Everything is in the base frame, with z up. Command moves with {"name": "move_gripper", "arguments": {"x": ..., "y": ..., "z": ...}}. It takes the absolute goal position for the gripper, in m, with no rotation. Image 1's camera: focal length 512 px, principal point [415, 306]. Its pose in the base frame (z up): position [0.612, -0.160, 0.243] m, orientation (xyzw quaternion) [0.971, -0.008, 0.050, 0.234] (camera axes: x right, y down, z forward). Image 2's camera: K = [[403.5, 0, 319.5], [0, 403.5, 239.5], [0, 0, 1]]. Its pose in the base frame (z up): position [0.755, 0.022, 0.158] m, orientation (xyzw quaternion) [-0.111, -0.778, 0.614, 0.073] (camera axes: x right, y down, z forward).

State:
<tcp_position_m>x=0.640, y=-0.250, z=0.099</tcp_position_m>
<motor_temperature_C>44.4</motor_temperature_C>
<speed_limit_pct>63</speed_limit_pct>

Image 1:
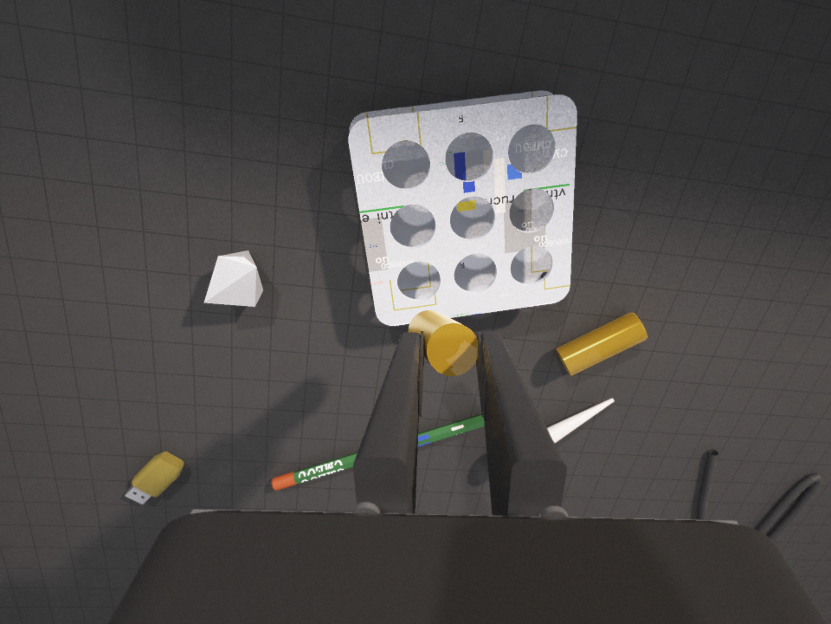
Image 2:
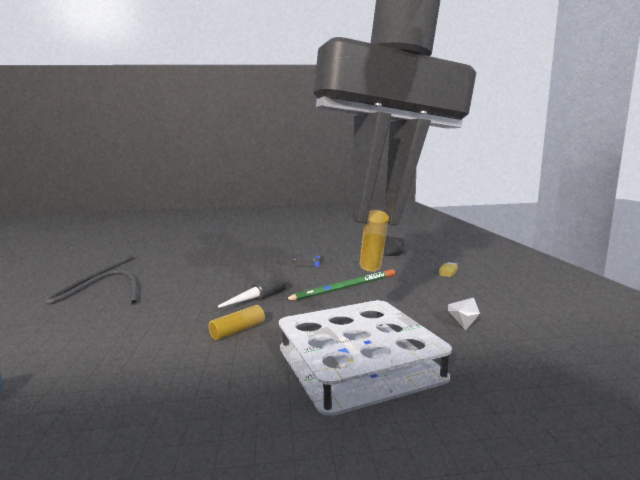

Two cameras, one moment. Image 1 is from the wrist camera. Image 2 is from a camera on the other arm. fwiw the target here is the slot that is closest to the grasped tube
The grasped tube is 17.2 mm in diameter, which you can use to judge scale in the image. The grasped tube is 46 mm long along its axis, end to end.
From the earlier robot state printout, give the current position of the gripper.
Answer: x=0.640, y=-0.250, z=0.099
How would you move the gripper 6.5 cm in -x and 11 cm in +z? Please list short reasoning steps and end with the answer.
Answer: Now at x=0.640, y=-0.250, z=0.099
Move by x=-0.065, y=0.000, z=0.110
x: 0.640 - 0.065 = 0.575
y: -0.250 + 0.000 = -0.250
z: 0.099 + 0.110 = 0.209
=> {"name": "move_gripper", "arguments": {"x": 0.575, "y": -0.250, "z": 0.209}}
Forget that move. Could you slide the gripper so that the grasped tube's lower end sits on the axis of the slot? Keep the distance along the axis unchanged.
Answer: {"name": "move_gripper", "arguments": {"x": 0.640, "y": -0.246, "z": 0.099}}
